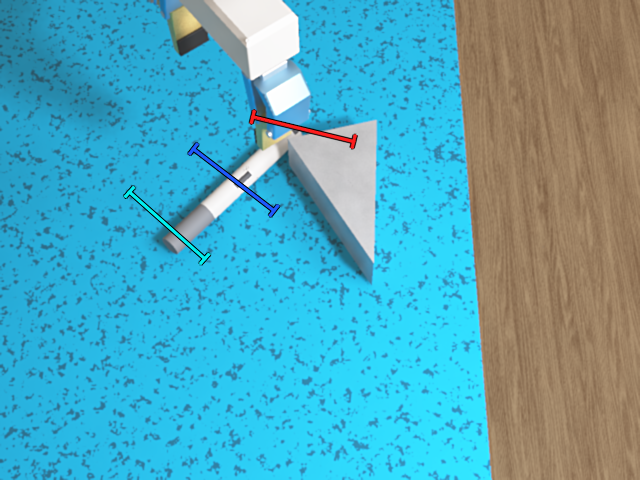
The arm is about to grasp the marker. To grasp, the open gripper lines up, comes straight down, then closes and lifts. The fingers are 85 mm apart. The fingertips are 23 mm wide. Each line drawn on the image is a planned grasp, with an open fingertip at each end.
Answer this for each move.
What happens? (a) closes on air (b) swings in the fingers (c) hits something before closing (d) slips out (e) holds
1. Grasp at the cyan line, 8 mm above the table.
e
